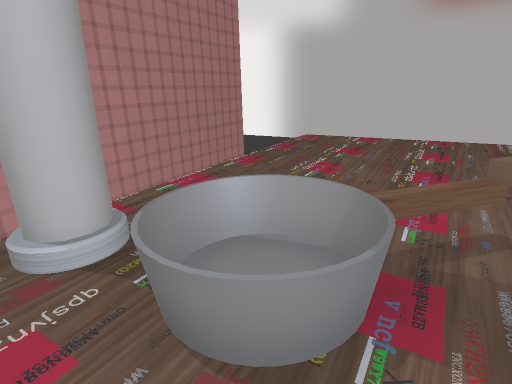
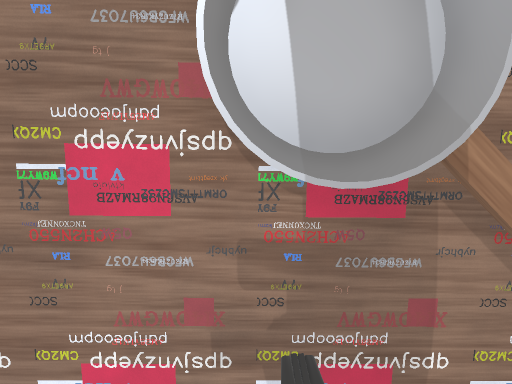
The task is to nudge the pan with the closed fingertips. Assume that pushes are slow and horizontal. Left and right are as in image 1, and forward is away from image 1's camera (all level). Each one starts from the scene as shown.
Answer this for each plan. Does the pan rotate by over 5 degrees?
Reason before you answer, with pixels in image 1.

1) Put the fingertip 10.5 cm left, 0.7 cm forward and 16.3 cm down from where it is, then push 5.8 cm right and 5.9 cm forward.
Center of mass: (273, 254)
Path: (166, 361) to (286, 278)
Looking along the push, its line passes 2.0 cm right of the center of mass.
Pushing on the right turns it counterclockwise.
Answer: Yes.

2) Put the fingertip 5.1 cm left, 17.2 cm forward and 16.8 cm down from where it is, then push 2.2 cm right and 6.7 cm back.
Center of mass: (273, 254)
Path: (272, 217) to (306, 253)
Looking along the push, its line passes 3.0 cm left of the center of mass.
Pushing on the left turns it clockwise.
Answer: Yes.

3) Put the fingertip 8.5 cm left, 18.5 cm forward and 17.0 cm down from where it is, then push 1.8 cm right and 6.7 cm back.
Center of mass: (273, 254)
Path: (237, 214) to (256, 247)
Looking along the push, its line passes 0.3 cm right of the center of mass.
That leaves almost no lever to turn it.
Answer: No.

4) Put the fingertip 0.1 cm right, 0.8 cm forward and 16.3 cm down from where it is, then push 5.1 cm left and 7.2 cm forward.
Center of mass: (273, 254)
Path: (412, 355) to (281, 266)
The line of the push goes through the center of mass.
That leaves almost no lever to turn it.
Answer: No.

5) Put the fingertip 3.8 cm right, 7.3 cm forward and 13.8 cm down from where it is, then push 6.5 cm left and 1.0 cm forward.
Center of mass: (273, 254)
Path: (426, 233) to (317, 229)
Looking along the push, its line passes 0.1 cm right of the center of mass.
That leaves almost no lever to turn it.
Answer: No.

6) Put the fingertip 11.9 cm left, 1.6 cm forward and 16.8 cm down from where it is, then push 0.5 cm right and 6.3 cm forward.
Center of mass: (273, 254)
Path: (144, 355) to (184, 276)
Looking along the push, its line passes 5.9 cm left of the center of mass.
Pushing on the left turns it clockwise.
Answer: Yes.
